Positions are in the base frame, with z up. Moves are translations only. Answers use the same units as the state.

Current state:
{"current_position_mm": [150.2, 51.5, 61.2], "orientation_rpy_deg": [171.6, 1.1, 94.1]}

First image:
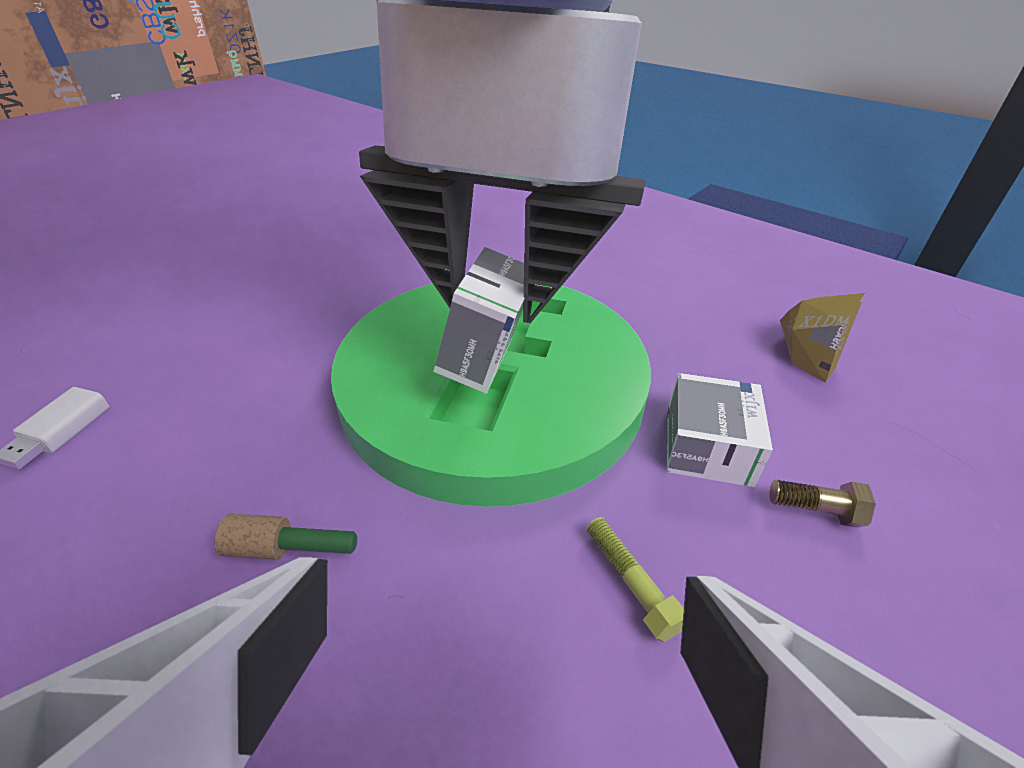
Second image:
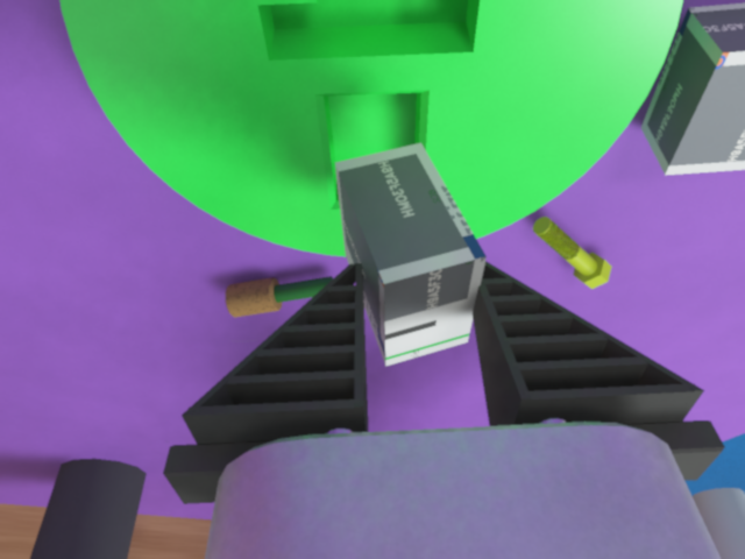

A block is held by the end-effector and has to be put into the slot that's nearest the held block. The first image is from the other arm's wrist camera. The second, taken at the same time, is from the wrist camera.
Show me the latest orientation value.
[171.6, 1.1, 94.1]
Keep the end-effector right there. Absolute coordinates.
[150.2, 51.5, 61.2]
